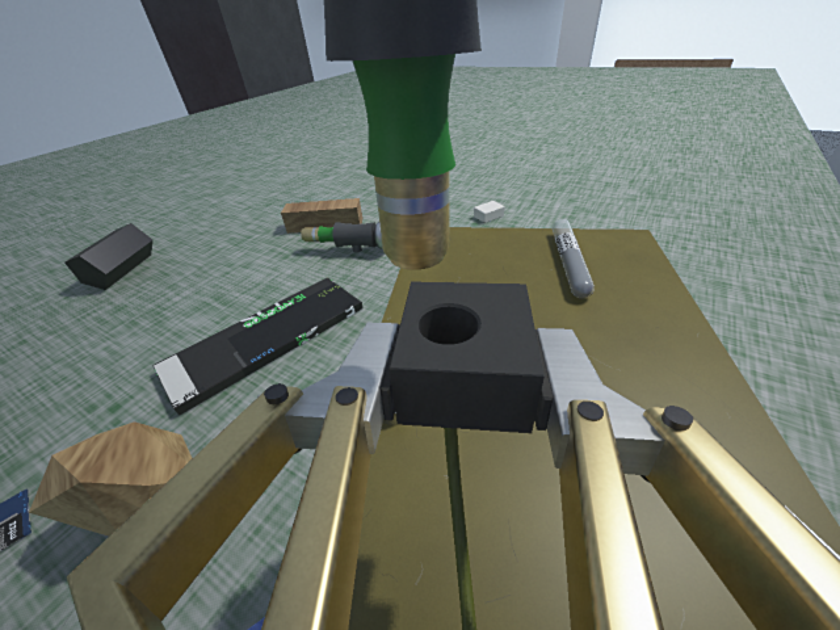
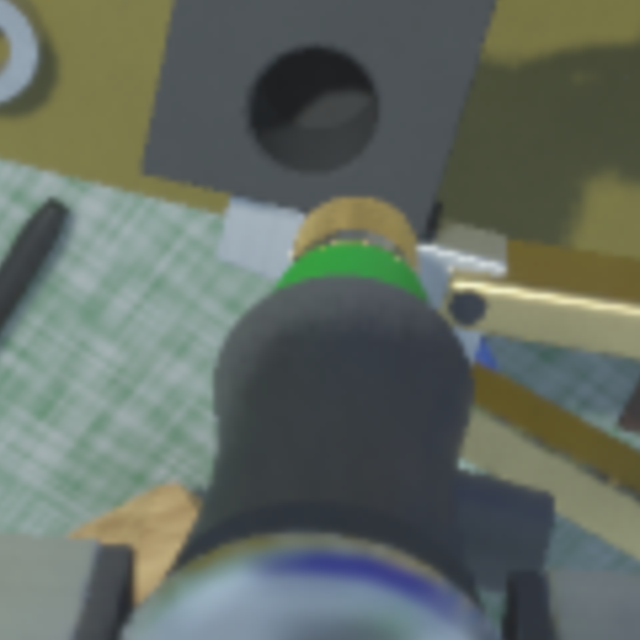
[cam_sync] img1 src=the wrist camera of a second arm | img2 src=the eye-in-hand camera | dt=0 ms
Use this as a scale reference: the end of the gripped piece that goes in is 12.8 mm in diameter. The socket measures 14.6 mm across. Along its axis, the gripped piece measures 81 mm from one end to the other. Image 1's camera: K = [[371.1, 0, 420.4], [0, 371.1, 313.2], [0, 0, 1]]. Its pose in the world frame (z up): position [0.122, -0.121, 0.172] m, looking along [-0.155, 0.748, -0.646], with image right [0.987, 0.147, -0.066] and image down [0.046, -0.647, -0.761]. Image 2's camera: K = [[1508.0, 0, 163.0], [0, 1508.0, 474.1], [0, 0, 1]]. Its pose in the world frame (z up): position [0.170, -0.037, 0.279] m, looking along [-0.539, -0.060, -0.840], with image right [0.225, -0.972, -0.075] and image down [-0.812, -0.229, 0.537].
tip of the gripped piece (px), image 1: (416, 256)
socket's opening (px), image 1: (448, 322)
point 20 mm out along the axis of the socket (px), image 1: (447, 248)
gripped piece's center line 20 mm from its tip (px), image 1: (409, 146)
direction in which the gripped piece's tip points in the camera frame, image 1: [0.05, 0.81, 0.59]
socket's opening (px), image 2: (313, 114)
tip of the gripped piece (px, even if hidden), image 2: (356, 247)
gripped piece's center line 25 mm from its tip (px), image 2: (345, 356)
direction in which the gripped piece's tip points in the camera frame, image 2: [0.15, -0.52, 0.84]
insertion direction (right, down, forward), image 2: [0.12, -0.52, 0.85]
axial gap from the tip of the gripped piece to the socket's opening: 21.7 mm
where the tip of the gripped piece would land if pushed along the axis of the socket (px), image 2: (358, 173)
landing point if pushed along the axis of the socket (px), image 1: (422, 339)
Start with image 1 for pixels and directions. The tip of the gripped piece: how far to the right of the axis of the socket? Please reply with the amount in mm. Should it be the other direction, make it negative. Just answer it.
-6.2
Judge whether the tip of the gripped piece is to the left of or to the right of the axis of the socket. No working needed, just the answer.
left
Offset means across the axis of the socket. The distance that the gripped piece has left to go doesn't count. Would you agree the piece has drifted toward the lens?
Yes
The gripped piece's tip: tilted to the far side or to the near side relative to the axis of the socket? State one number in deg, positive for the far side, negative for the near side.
-1
